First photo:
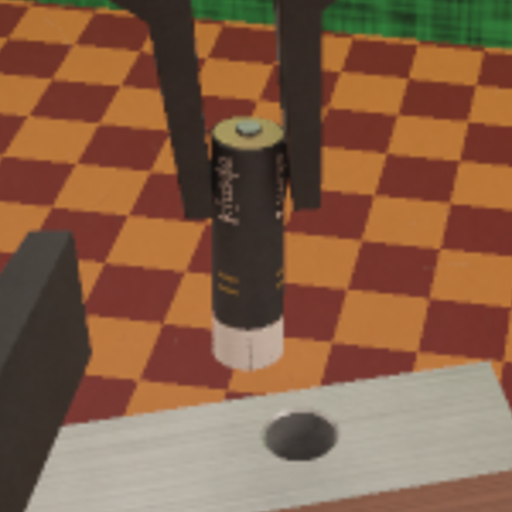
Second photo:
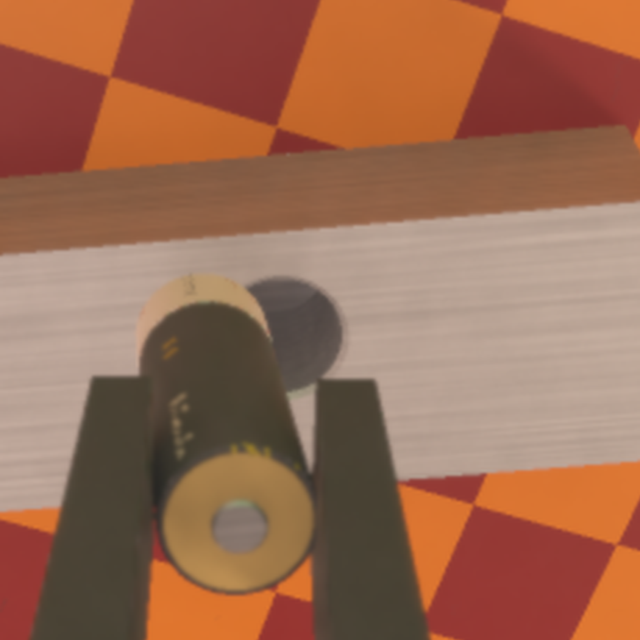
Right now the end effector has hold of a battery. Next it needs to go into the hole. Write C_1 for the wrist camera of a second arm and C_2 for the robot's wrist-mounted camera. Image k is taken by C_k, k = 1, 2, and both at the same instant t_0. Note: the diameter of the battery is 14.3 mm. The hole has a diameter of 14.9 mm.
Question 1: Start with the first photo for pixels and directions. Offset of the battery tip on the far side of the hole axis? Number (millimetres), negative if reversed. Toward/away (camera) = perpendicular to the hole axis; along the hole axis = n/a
7.8
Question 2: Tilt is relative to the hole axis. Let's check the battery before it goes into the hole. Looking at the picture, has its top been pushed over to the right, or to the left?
Right
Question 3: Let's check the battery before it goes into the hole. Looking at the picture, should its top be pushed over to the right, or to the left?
Left
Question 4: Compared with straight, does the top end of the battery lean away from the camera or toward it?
away
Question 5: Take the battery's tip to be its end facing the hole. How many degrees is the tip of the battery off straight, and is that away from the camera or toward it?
6°, toward the camera
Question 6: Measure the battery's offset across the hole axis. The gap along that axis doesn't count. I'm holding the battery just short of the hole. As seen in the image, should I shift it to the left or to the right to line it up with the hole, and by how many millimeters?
To the right, 9.9 mm
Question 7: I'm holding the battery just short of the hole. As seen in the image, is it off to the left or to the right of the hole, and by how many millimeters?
To the left, 9.9 mm
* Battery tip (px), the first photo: [248, 351]
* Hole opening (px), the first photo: [300, 434]
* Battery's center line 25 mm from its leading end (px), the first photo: [248, 246]
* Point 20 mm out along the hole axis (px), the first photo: [297, 362]
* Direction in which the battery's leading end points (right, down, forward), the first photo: [-0.09, 0.82, 0.56]
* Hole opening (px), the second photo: [280, 339]
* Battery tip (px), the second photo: [201, 335]
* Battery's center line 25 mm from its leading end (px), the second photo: [217, 418]
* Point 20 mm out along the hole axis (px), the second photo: [287, 416]
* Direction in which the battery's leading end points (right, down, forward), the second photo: [-0.07, -0.41, 0.91]
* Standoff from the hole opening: 17.0 mm
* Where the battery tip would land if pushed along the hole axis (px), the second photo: [200, 274]
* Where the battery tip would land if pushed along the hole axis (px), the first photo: [252, 411]
